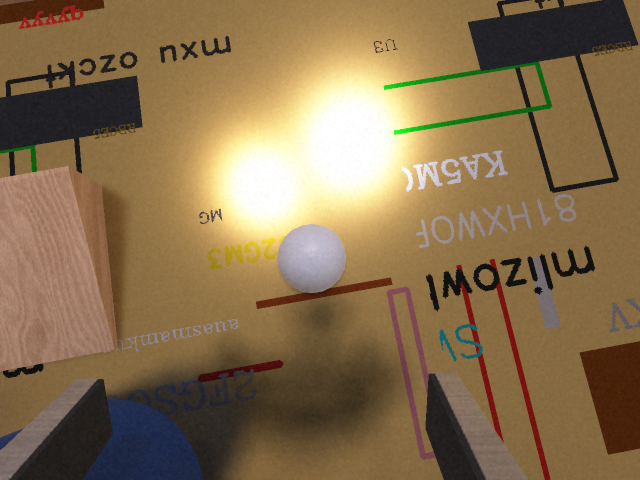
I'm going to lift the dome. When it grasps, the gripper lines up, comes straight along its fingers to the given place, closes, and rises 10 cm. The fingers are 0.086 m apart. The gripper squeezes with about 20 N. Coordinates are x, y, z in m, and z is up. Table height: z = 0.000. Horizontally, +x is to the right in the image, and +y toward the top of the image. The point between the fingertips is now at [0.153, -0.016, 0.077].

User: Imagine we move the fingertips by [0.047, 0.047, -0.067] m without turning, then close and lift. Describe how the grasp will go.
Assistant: A finger hits the dome on the way in.

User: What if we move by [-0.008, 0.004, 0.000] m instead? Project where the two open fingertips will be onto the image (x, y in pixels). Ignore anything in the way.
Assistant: [81, 390] and [397, 385]

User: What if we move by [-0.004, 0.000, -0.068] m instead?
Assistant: [180, 370] and [377, 366]

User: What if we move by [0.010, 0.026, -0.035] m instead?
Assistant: [192, 309] and [427, 305]

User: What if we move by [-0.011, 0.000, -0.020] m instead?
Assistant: [108, 391] and [376, 387]

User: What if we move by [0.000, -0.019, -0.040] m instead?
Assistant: [161, 437] and [400, 432]
